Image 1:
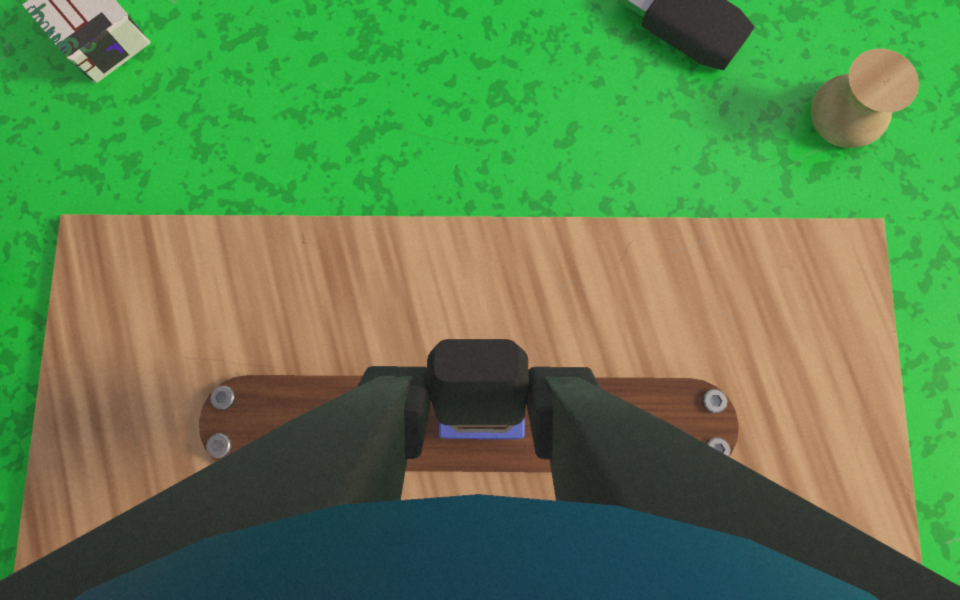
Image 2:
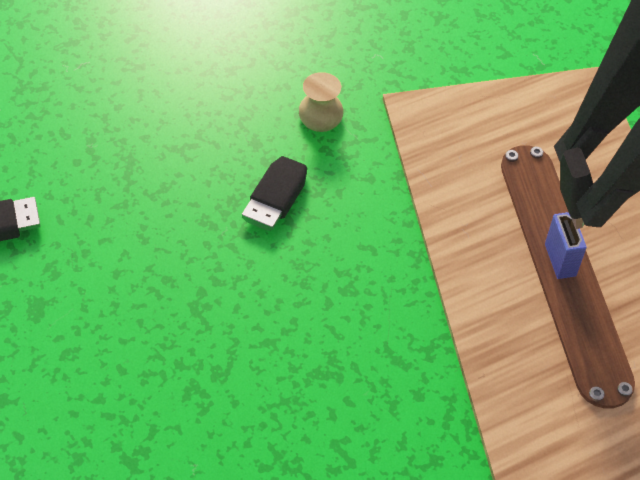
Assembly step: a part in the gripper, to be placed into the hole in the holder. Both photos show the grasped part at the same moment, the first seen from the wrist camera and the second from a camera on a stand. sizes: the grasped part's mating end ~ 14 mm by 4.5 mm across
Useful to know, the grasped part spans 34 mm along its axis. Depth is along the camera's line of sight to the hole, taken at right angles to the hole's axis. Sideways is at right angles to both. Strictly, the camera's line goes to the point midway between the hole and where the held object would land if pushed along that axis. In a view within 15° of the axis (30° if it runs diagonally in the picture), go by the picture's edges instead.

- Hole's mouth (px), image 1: (481, 417)
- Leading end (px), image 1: (481, 415)
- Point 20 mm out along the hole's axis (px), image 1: (481, 412)
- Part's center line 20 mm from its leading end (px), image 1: (478, 386)
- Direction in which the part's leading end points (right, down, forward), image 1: [0.02, 0.40, 0.92]
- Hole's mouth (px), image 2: (570, 230)
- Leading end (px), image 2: (575, 213)
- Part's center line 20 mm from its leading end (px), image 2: (576, 184)
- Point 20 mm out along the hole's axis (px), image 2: (580, 199)
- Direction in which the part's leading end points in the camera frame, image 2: [0.16, 0.52, 0.84]
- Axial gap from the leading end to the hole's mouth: 11.1 mm
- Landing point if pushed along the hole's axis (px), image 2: (570, 230)
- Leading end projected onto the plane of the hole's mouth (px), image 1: (481, 417)
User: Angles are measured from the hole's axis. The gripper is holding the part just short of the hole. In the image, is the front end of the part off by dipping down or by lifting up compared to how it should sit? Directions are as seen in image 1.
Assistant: down
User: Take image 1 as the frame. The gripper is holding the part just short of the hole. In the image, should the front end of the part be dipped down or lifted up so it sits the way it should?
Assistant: up
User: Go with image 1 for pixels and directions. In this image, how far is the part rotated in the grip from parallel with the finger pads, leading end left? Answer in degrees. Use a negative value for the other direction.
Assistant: -2
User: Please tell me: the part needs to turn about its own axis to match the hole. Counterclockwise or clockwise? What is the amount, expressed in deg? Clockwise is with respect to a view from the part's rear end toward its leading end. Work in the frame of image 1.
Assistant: 0°
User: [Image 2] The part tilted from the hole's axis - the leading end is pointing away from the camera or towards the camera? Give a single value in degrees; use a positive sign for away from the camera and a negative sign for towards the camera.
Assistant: 7
